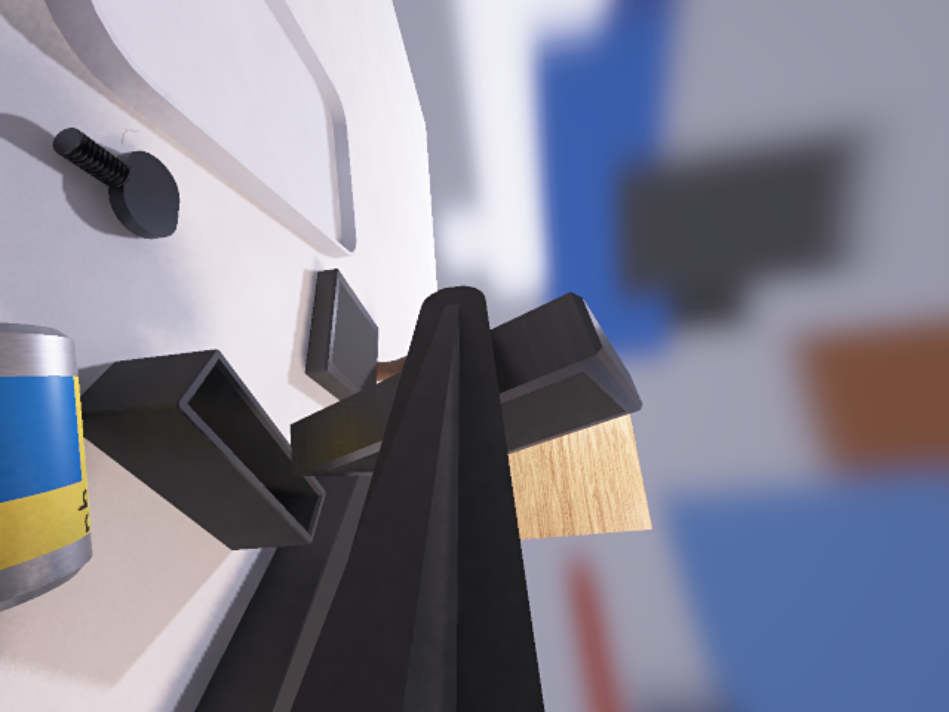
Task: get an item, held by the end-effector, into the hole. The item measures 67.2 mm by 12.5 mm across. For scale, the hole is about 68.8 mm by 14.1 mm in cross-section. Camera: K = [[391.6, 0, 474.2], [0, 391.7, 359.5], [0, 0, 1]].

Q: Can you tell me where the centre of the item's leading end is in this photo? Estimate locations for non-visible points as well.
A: (382, 456)

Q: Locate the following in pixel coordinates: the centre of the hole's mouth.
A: (271, 460)

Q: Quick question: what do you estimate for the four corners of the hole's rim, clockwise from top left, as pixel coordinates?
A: (219, 363), (321, 495), (310, 532), (191, 403)

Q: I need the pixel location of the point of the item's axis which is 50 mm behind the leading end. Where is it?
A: (527, 400)

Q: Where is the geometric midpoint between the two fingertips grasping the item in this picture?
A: (474, 390)

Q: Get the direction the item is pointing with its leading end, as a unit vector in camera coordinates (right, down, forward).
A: [-0.85, 0.38, 0.36]

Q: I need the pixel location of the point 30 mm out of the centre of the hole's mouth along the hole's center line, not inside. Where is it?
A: (364, 450)

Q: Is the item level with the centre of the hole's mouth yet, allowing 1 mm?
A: no

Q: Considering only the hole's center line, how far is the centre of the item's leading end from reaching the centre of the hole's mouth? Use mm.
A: 34.4 mm

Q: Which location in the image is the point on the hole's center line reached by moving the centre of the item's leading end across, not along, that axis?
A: (379, 449)

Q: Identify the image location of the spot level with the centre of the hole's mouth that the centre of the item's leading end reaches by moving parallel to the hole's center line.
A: (276, 466)

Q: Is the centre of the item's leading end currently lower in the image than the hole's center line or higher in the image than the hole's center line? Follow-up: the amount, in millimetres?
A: lower, 2.2 mm

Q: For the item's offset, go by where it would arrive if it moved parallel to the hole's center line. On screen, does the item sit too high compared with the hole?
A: No

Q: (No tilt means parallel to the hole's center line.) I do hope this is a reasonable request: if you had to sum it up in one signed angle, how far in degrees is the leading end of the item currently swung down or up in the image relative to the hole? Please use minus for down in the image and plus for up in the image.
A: -12.4°

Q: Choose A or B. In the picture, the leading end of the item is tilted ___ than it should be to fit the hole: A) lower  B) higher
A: A

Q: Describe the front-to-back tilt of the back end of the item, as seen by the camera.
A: Leaning toward the camera

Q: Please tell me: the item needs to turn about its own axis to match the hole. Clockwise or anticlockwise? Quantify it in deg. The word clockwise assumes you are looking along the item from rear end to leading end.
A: clockwise, 28.0°

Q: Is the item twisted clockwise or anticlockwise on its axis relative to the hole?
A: anticlockwise

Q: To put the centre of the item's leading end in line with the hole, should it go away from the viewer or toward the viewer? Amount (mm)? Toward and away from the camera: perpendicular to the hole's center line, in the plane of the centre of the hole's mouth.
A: toward, 2.6 mm

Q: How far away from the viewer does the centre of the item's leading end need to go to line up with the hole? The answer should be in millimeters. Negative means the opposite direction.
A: -2.6

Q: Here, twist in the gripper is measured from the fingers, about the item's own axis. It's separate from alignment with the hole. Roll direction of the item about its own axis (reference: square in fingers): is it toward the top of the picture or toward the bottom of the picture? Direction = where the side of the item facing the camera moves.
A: down
